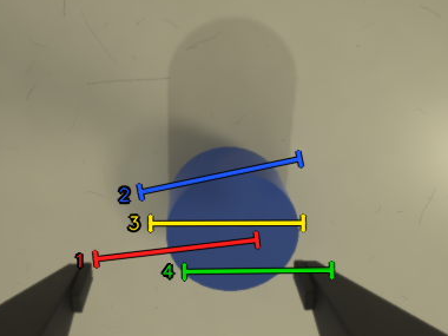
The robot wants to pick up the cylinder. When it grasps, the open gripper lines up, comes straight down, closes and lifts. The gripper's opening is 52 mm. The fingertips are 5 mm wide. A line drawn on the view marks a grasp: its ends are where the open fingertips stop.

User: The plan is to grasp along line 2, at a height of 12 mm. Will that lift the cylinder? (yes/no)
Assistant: no
